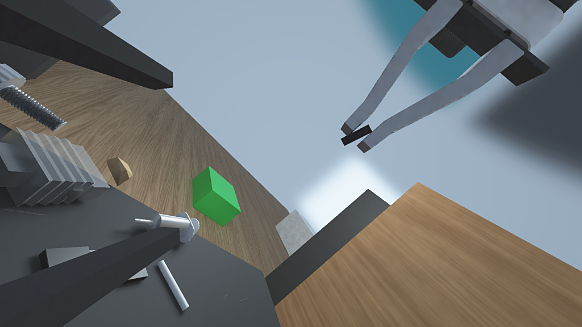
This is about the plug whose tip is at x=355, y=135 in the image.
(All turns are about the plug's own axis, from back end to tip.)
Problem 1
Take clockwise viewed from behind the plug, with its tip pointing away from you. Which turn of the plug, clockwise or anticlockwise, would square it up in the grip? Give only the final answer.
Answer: Clockwise
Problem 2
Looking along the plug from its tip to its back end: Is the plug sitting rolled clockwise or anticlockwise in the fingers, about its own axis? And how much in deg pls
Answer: 16° clockwise
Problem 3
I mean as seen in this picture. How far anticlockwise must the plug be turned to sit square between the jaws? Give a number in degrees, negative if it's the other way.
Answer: 16
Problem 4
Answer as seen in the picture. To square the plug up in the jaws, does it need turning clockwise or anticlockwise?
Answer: Anticlockwise
